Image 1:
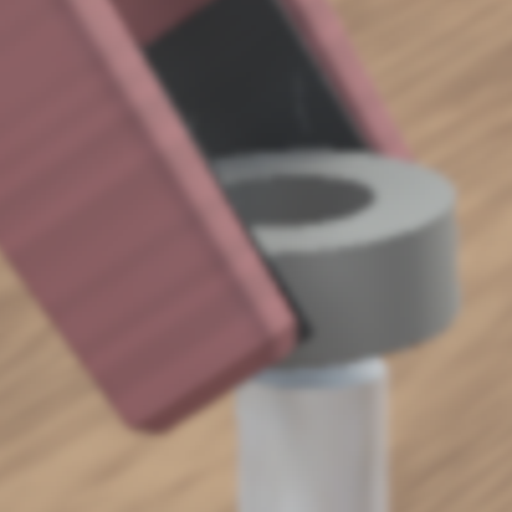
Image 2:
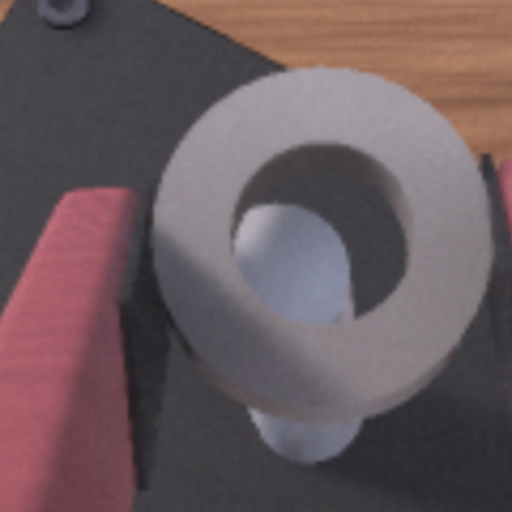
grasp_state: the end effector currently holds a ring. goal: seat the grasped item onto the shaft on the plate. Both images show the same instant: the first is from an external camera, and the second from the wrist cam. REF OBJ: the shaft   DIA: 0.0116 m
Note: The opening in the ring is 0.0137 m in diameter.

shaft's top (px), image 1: [310, 368]
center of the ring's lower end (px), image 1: [293, 317]
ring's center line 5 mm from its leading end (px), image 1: [289, 252]
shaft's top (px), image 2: [277, 275]
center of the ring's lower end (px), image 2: [321, 257]
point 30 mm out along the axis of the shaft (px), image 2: [253, 175]
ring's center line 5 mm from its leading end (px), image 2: [322, 243]
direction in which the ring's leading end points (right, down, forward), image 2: [-0.03, 0.40, 0.91]
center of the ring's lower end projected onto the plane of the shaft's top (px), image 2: [323, 271]
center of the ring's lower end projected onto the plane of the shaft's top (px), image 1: [294, 381]
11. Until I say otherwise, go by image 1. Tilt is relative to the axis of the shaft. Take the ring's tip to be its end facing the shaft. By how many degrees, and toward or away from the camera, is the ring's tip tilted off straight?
2.3 degrees, away from the camera.
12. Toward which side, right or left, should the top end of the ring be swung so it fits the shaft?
right
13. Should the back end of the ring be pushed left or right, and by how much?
Right, 2.4°
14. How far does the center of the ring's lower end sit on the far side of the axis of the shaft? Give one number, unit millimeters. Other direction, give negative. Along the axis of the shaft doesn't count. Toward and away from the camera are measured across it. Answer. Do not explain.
-3.5
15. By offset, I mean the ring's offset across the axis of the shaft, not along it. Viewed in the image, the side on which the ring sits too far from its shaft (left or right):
Left
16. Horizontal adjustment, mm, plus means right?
1.2 mm
